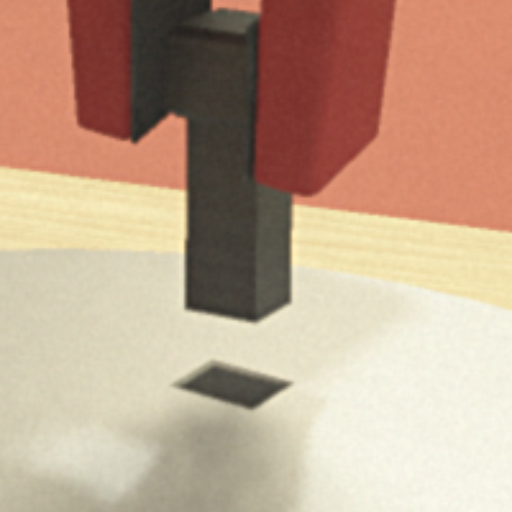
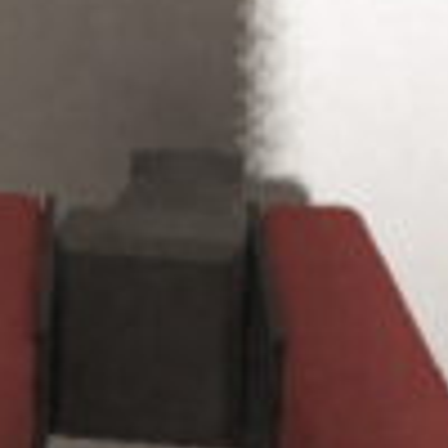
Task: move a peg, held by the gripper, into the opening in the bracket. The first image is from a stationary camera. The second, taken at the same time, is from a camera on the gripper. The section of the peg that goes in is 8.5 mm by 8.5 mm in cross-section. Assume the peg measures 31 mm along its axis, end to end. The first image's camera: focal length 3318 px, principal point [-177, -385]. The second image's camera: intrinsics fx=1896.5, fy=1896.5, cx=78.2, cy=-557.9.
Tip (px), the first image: [238, 306]
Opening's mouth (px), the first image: [232, 384]
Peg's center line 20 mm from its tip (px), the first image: [239, 123]
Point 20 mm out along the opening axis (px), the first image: [245, 205]
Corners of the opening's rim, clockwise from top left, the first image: [174, 385], [214, 361], [289, 382], [250, 408]
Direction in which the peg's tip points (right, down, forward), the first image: [0.00, 0.99, 0.10]
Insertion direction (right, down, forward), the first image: [-0.05, 0.99, 0.16]
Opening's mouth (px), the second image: [184, 214]
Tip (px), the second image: [184, 238]
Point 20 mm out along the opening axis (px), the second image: [184, 273]
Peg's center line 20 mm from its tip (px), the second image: [160, 300]
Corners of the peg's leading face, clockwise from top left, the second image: [131, 176], [241, 183], [239, 301], [128, 293]
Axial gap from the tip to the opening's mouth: 0.9 cm
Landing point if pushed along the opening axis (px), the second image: [185, 214]
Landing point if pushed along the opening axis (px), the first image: [232, 384]
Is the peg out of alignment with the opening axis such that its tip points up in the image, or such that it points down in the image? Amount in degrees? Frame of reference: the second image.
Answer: 1° down
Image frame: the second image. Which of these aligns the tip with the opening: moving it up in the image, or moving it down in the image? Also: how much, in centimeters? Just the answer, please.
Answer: 0.0 cm
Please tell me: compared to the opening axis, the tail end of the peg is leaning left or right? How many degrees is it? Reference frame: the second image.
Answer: 4° left
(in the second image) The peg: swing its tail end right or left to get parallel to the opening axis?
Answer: Right
